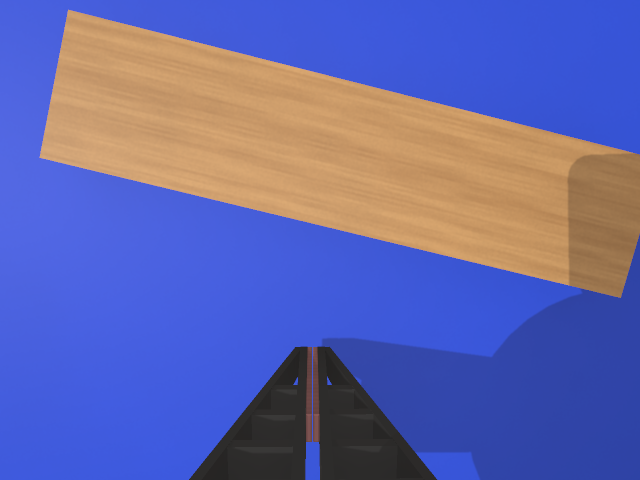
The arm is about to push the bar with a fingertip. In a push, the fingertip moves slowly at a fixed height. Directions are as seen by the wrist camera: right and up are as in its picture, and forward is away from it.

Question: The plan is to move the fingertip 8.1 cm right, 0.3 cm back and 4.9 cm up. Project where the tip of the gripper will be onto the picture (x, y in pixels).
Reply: (616, 174)

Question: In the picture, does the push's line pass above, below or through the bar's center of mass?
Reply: Below it

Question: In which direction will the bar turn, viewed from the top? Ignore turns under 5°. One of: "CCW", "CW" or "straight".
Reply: CCW

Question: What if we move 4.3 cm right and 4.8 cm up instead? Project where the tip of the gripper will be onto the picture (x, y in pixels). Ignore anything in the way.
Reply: (472, 179)

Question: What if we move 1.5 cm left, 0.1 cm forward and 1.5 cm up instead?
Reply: (256, 301)

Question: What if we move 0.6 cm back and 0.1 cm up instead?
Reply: (312, 360)

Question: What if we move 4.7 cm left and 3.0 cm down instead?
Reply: (137, 467)
